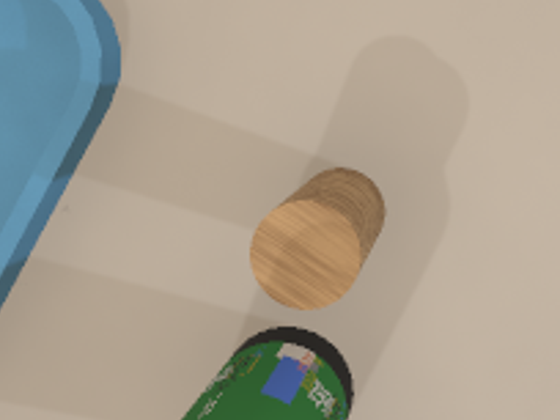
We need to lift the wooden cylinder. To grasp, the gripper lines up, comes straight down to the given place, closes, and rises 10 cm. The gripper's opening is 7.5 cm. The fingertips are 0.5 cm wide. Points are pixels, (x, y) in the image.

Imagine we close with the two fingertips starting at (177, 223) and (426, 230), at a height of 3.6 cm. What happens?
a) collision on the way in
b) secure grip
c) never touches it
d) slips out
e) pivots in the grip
b
